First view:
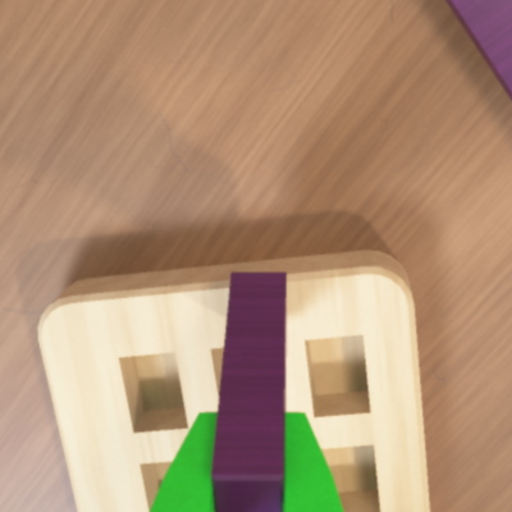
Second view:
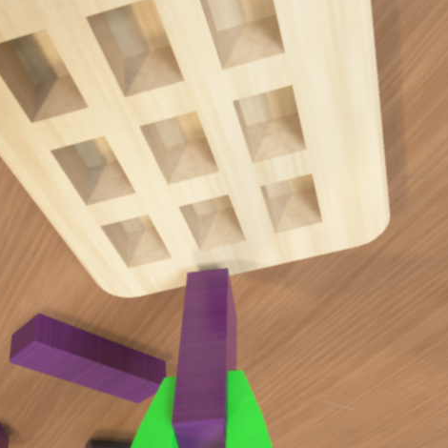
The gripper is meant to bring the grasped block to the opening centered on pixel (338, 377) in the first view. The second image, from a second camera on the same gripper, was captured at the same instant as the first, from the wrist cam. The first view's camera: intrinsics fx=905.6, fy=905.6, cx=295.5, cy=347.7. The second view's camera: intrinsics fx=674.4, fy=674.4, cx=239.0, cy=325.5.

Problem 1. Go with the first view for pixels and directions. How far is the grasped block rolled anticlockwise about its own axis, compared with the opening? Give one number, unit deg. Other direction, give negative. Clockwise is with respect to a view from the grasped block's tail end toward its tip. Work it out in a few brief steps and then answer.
Across its tip, its midline runs from (235, 304) to (284, 304)
Matched to the opening, that would run from (236, 306) to (283, 301)
So it's rolled about 7° clockwise
Answer: -7

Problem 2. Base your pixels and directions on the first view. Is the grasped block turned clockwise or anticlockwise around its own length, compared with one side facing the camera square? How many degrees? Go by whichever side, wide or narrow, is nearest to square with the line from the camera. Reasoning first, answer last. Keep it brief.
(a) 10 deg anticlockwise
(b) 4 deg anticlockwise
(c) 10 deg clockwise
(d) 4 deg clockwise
Across its tip, its midline runs from (235, 304) to (284, 304)
Square to the camera, that would run from (235, 302) to (283, 305)
So it's rolled about 4° anticlockwise
Answer: b

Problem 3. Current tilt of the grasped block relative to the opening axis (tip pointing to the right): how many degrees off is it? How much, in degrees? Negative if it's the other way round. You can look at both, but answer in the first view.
-5

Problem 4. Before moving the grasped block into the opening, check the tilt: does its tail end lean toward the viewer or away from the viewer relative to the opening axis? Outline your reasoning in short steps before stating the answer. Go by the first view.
Tip at (259, 304)
30 mm back along its center line: (254, 417)
If it were straight, that would be at (242, 363)
The difference has a component of 55.5 px away from the viewer
At about 5.91 px/mm, that's 55.5 / 5.91 = 9.4 mm
Its tail end leans asin(9.4 / 30) = 18° that way, so its tip points toward the viewer
Answer: away

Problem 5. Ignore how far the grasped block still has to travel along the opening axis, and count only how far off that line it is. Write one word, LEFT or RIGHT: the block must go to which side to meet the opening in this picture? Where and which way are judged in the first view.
RIGHT

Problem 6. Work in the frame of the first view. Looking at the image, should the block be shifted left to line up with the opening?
No

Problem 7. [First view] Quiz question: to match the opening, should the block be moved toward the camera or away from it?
Away from it

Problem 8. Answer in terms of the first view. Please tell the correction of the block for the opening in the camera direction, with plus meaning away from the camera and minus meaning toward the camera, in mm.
+14.5 mm
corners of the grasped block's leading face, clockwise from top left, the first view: (234, 272), (283, 272), (284, 334), (237, 334)
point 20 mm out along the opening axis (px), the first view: (337, 420)
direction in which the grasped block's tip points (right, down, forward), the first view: [0.00, -0.63, 0.77]
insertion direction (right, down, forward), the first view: [0.05, -0.35, 0.94]
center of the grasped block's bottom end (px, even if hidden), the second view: (212, 293)
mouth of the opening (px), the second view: (137, 242)
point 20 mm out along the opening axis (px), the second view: (138, 314)
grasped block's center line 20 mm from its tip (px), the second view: (209, 347)
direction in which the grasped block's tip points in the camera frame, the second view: [0.00, -0.63, 0.77]
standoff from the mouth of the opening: 5.9 mm
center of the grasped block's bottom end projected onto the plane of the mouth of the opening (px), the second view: (210, 274)
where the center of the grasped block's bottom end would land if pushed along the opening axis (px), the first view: (262, 294)

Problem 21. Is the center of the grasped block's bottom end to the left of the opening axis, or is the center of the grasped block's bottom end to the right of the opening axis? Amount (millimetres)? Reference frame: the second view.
17.1 mm right

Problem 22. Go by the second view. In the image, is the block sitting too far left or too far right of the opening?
Right
